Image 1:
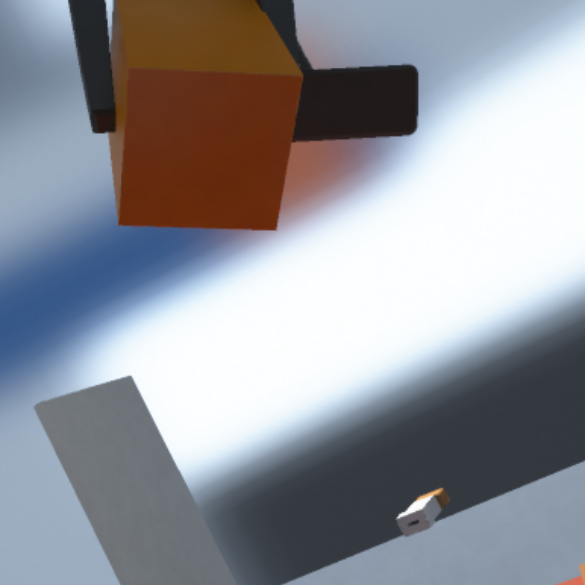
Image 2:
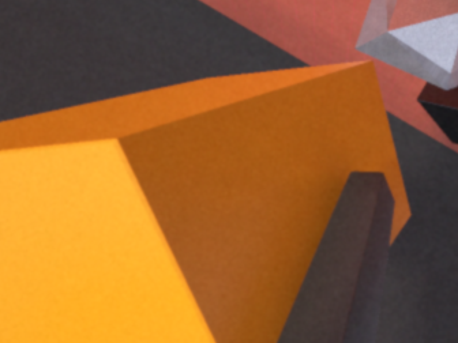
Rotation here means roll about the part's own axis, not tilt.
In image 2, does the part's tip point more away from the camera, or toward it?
Away
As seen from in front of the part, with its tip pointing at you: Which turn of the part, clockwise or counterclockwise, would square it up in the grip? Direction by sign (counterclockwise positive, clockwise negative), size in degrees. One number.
7
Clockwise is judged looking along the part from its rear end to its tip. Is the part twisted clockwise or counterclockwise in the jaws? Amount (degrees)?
Counterclockwise, 7°
